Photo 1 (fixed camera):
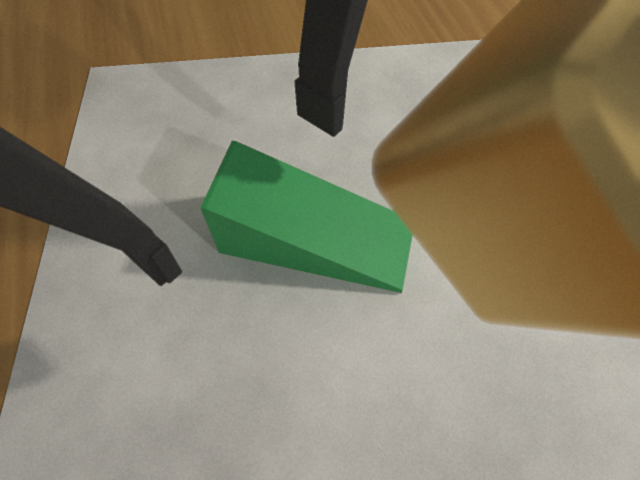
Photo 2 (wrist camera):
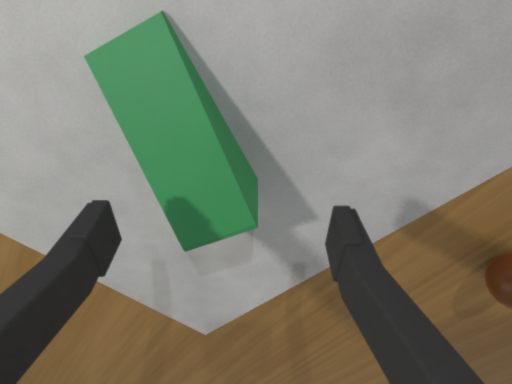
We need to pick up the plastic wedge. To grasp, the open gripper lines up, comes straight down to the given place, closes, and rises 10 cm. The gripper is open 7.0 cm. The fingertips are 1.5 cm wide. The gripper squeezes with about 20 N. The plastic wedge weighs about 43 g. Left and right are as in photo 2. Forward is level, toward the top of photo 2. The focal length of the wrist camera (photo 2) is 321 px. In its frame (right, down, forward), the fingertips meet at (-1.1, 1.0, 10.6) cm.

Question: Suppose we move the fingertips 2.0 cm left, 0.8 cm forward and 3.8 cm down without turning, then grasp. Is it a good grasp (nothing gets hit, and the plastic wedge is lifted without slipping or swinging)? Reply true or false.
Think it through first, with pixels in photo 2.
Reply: Open fingertips: (96, 142) and (266, 147)
Their height above the table: 0.7 cm
Way in: clear.
The fingers overlap it by 2.0 cm from their tips.
Width at the pads: 4.4 cm
Once gripped, the pads press on it about 5° from head-on.
Weight: about 43 g
Center of mass: (192, 158), 0.4 cm horizontally from the middle of where it's gripped
The pads can hold that.
Answer: true

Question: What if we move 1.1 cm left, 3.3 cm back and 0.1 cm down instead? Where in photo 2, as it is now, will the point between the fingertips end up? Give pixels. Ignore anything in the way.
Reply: (199, 283)

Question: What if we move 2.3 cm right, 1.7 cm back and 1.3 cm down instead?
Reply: (287, 232)

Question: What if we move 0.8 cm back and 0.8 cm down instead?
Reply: (226, 223)
